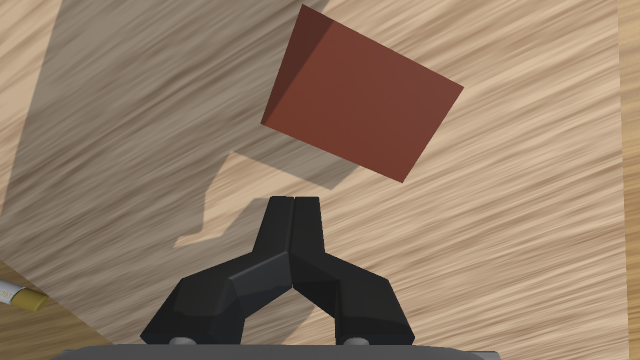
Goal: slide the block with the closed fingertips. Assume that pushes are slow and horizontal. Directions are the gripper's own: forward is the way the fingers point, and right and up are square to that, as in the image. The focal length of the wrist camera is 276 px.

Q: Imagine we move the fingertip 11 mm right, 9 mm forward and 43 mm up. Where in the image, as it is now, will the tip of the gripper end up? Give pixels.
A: (323, 104)

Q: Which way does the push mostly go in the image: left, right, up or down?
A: up

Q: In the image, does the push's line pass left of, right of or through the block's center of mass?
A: Left of it

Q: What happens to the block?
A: It slides, and turns clockwise by about 15° (seen from above).
